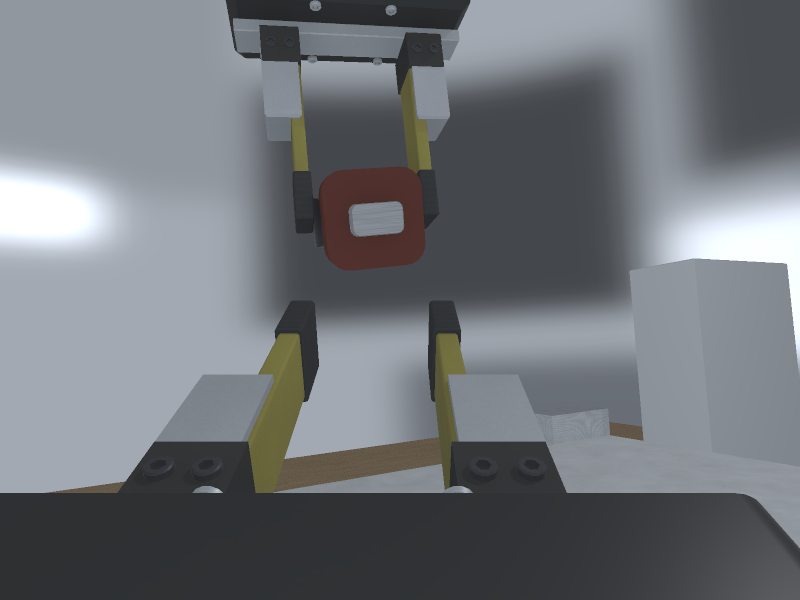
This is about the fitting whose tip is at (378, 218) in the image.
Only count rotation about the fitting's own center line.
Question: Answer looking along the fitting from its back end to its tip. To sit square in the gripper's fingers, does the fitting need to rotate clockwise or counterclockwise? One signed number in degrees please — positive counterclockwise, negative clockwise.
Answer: +3
